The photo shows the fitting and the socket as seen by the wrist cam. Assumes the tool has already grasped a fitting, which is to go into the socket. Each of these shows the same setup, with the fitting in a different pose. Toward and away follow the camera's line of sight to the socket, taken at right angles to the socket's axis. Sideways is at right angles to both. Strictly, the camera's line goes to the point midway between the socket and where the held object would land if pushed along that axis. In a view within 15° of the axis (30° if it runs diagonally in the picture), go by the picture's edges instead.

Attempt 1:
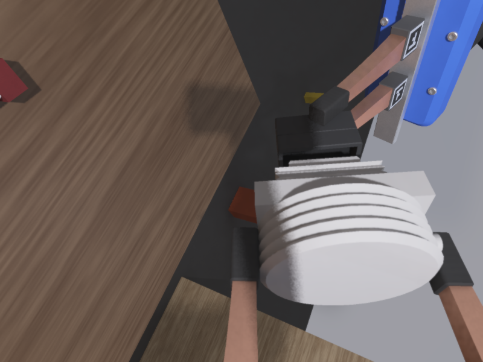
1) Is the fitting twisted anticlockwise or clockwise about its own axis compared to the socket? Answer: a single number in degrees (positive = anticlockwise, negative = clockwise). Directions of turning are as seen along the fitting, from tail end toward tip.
-1
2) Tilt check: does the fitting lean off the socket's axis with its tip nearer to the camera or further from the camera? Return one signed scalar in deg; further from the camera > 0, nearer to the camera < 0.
0
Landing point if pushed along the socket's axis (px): [319, 149]

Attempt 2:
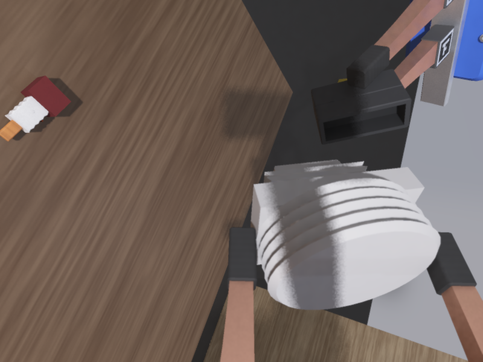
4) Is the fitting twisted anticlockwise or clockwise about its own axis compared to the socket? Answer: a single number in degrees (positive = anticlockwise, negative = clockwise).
-19
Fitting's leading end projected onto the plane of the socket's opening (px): [301, 147]

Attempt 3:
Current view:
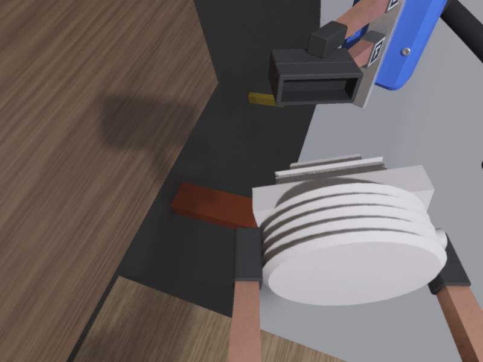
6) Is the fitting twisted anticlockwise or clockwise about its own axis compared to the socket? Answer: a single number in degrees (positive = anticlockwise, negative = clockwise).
14
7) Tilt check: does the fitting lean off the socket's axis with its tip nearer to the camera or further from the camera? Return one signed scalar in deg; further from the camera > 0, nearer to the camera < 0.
3
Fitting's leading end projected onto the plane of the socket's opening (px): [308, 123]

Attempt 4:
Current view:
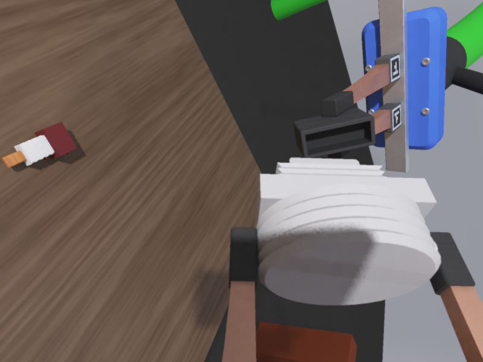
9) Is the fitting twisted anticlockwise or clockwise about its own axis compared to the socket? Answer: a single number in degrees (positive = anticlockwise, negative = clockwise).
-14
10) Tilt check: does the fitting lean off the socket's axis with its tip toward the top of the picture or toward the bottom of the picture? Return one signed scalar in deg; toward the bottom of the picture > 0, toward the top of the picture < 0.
-25
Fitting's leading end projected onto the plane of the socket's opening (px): [307, 144]

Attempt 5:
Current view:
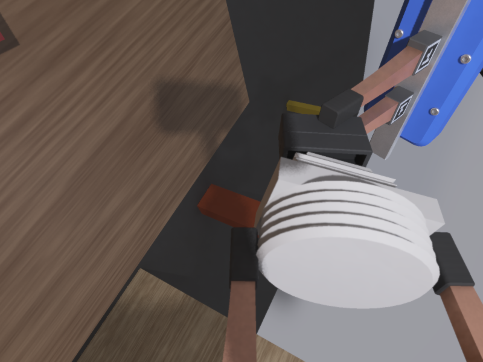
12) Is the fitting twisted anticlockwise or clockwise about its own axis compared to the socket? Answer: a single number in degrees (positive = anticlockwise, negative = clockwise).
-11
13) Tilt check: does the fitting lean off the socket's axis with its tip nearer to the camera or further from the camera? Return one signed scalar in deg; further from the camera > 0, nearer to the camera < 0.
3
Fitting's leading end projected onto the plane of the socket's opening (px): [335, 163]

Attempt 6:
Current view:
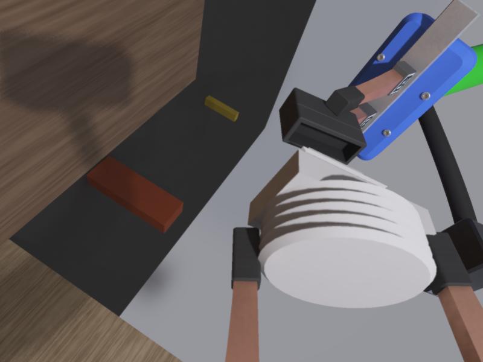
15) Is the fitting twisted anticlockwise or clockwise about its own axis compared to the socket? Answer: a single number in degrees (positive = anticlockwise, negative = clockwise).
-1
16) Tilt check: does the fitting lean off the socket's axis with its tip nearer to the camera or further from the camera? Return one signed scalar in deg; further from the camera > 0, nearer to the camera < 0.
3
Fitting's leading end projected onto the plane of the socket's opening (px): [325, 143]
